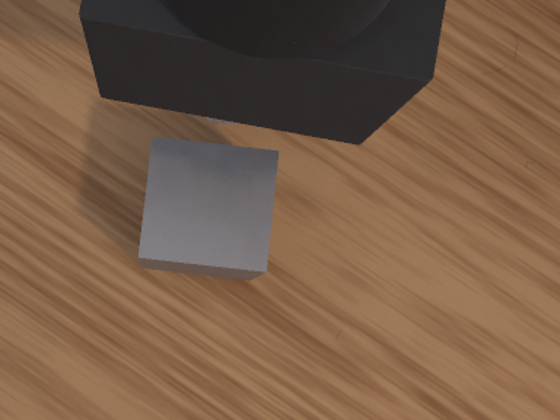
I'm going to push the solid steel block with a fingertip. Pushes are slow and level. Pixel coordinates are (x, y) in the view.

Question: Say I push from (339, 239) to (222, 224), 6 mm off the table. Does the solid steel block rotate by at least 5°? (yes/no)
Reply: no
